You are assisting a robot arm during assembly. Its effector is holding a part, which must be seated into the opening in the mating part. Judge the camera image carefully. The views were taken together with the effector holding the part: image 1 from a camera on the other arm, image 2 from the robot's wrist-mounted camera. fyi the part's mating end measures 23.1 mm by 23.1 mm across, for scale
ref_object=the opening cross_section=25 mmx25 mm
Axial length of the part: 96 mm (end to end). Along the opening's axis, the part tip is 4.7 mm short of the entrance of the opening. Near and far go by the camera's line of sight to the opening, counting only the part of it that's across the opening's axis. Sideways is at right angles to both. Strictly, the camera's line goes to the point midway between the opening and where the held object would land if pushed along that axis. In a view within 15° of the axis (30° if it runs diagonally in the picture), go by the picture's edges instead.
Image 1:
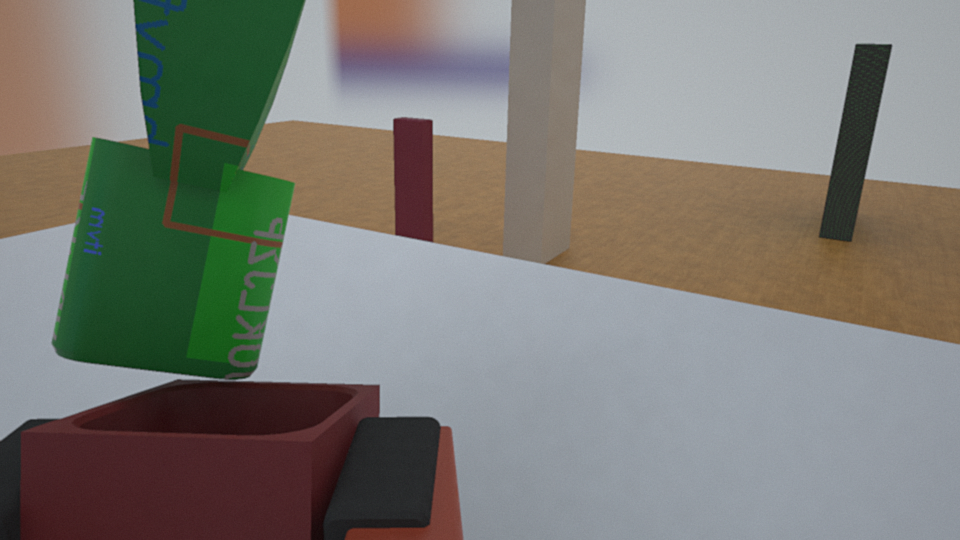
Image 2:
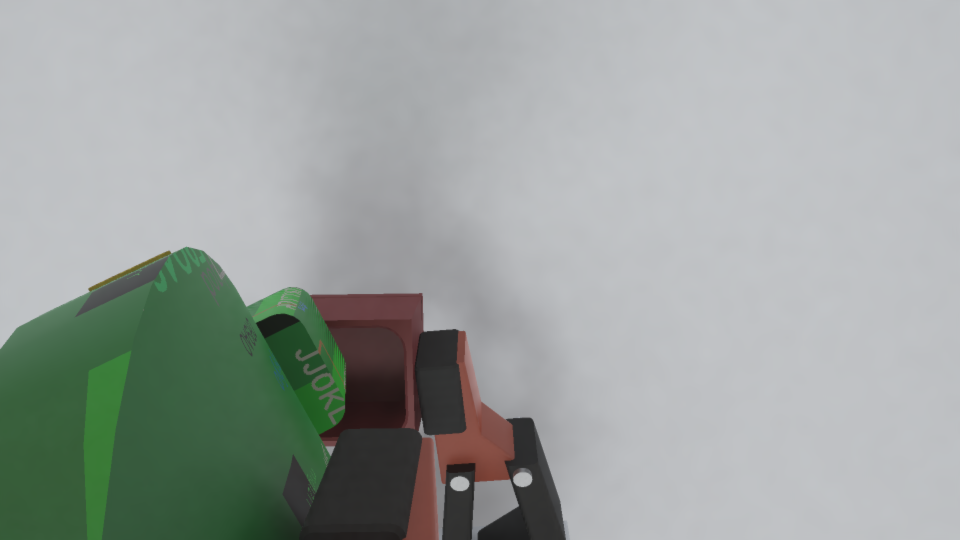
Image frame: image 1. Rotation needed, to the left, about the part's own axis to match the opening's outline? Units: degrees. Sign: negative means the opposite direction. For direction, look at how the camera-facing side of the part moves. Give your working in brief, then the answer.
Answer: Across its leading end, its midline runs from (71, 338) to (250, 362)
Matched to the opening, that would run from (87, 333) to (243, 369)
So it's rolled about 24° to the right
Answer: 24
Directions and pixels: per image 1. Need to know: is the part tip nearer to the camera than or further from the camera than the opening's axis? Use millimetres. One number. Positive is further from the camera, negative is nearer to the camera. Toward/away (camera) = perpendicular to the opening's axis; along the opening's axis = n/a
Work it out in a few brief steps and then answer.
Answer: Image 1: leading end at (164, 351), opening at (231, 404)
Image 2: leading end at (277, 351), opening at (347, 384)
Let g be the gap along the axis, d the offset away from image 1's camera, and s the offset to the right in image 1
s ≈ -7.7 mm
In image 1 it looks 7.4 mm out along the axis: 0.98 g + 0.2 d + 0.01 s = 7.4
In image 2 it looks -16.1 mm across the axis (right is positive): -0.86 d + 0.52 s = -16.1
Solving: g = 4.8 mm, d = 14.1 mm
Answer: 14.1
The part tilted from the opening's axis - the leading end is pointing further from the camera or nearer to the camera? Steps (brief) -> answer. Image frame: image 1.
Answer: If it were straight, the part would be seen about 83° from end-on
It's seen about 77° from end-on
Its tail end leans 83 - 77 = 6° nearer to the camera, so its leading end points further from the camera
Answer: Further
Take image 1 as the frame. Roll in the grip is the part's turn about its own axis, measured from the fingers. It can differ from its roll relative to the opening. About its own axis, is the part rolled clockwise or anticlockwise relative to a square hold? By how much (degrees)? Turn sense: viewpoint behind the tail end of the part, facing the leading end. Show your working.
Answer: Across its leading end, its midline runs from (71, 338) to (250, 362)
Square in the fingers, that would run from (87, 333) to (243, 369)
So it's rolled about 24° anticlockwise
Answer: Anticlockwise, 24 degrees
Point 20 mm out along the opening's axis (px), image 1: (233, 234)
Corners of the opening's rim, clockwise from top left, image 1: (54, 427), (183, 382), (362, 387), (298, 435)
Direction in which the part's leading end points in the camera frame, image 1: [-0.21, 0.98, 0.02]
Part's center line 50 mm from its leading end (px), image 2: (241, 454)
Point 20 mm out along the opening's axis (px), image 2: (326, 419)
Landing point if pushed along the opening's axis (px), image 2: (284, 344)
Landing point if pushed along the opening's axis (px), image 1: (164, 386)
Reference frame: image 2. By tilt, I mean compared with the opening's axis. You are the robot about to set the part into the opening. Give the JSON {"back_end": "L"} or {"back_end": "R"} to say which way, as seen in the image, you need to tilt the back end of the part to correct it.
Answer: {"back_end": "L"}
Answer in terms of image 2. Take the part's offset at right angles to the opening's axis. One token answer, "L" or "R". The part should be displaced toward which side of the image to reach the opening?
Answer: R
